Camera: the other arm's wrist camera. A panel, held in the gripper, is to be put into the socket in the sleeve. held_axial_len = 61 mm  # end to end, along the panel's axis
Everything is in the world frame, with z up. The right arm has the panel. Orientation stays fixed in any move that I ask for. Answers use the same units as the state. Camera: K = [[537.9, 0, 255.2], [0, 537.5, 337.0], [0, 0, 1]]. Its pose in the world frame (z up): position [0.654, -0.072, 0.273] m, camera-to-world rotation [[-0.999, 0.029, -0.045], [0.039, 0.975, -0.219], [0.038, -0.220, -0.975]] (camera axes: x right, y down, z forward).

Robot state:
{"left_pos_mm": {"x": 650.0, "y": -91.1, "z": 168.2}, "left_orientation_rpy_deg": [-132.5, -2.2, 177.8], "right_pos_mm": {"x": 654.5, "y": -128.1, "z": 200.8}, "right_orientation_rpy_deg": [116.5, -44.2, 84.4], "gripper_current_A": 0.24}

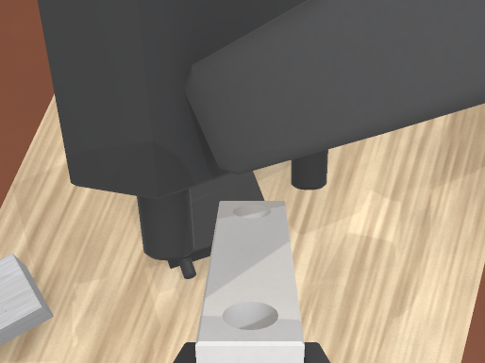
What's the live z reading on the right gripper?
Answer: 200.8 mm
